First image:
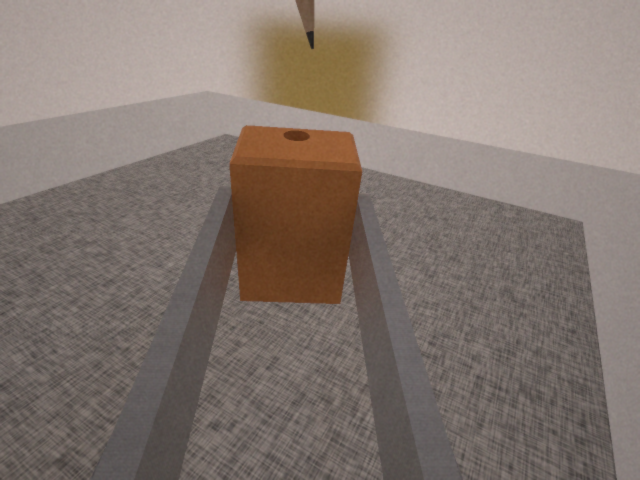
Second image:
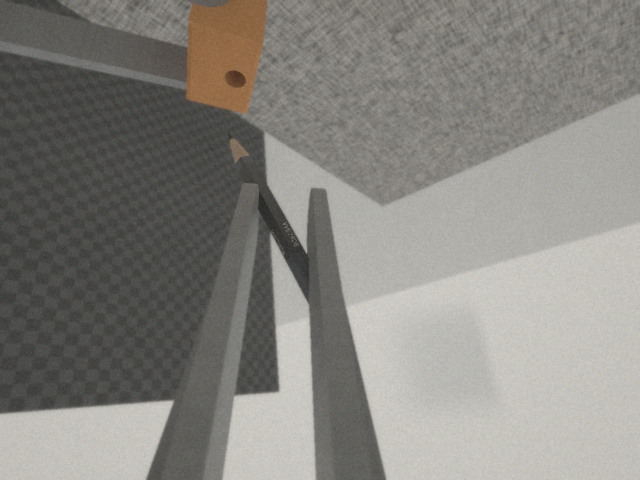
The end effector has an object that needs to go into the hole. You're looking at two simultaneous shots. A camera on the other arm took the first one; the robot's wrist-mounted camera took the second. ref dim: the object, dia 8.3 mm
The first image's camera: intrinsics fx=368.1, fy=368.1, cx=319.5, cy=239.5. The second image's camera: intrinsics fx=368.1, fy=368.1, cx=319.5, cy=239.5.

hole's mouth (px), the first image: (296,135)
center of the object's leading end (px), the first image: (312,48)
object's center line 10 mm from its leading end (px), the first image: (306,11)
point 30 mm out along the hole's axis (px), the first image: (300,35)
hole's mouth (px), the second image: (235,79)
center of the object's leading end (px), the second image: (228,133)
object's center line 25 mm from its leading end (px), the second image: (252,176)
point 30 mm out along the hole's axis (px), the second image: (227,134)
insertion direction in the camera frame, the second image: [0.00, -0.90, 0.43]
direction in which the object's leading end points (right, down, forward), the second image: [-0.46, -0.77, 0.44]
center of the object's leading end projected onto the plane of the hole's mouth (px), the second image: (235,86)
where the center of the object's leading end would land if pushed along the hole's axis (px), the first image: (307,135)
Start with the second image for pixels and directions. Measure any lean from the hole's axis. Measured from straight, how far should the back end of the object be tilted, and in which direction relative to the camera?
13.3°, away from the camera
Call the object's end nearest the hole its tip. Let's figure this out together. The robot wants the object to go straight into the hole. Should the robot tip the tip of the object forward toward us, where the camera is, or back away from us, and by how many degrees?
Forward toward us, 13.3 degrees.
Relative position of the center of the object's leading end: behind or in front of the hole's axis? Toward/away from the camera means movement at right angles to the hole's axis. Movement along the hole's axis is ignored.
behind
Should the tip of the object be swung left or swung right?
It should be swung right.
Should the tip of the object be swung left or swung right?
It should be swung right.
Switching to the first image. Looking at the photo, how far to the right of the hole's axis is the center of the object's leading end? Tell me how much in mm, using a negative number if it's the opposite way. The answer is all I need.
3.6
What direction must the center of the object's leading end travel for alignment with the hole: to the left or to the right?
left
